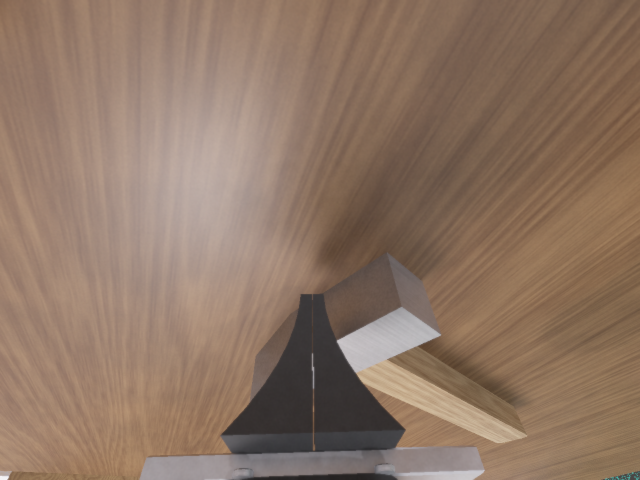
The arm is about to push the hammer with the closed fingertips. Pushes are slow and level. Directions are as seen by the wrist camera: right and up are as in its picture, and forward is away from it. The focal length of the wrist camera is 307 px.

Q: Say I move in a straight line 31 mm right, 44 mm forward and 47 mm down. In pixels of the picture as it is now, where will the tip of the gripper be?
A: (371, 373)

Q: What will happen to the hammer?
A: It slides along with almost no turn.
